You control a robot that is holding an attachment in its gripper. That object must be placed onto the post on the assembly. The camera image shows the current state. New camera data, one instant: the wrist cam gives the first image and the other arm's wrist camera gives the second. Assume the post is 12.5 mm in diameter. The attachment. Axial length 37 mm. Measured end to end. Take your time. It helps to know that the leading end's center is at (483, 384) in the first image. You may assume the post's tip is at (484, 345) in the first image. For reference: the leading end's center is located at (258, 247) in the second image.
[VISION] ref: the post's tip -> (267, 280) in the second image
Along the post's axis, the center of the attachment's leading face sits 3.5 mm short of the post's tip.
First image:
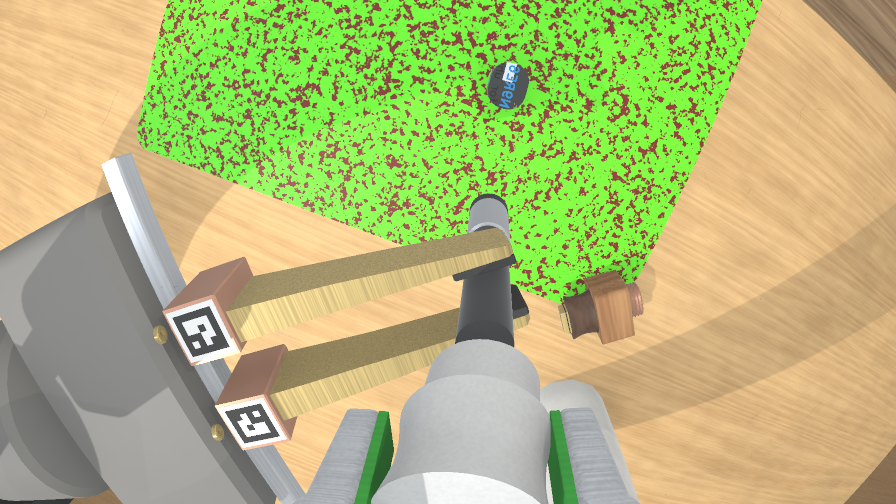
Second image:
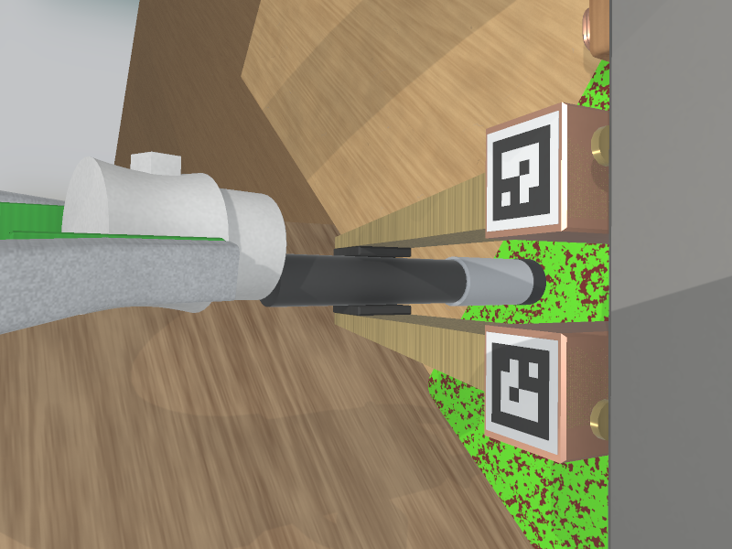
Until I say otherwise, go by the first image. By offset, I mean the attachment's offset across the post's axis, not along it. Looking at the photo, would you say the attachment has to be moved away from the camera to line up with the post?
No
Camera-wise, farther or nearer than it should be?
Farther
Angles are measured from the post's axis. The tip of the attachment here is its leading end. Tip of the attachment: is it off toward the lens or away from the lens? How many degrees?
Toward the lens, 2°
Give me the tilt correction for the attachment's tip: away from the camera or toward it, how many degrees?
Away from the camera, 2°
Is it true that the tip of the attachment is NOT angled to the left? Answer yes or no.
yes
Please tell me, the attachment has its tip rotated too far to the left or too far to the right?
Too far to the right.
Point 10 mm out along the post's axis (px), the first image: (483, 373)
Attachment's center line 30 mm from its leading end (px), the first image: (465, 495)
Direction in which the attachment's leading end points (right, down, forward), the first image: [0.15, -0.41, 0.90]
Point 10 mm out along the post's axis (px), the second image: (227, 279)
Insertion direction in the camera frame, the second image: [0.81, 0.01, 0.59]
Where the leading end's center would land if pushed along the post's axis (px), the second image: (272, 247)
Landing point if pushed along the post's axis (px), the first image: (484, 374)
